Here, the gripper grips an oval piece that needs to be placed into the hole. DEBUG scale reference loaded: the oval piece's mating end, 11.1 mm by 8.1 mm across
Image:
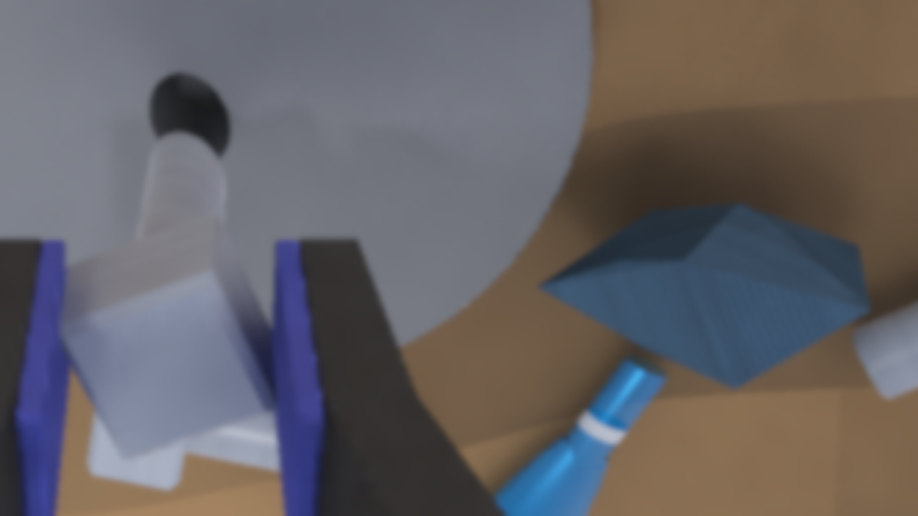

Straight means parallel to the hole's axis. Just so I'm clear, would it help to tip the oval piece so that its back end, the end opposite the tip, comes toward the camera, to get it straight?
No
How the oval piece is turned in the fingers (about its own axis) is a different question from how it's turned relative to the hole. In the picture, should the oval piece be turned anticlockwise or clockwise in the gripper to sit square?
clockwise
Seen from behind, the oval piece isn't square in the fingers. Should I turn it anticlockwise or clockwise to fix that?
clockwise
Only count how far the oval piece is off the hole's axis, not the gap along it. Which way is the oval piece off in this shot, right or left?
It's off to the right.
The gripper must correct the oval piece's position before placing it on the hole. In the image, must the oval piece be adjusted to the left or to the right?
To the left
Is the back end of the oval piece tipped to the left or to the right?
right
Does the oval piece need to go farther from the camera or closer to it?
Farther from the camera, by 0.9 mm.
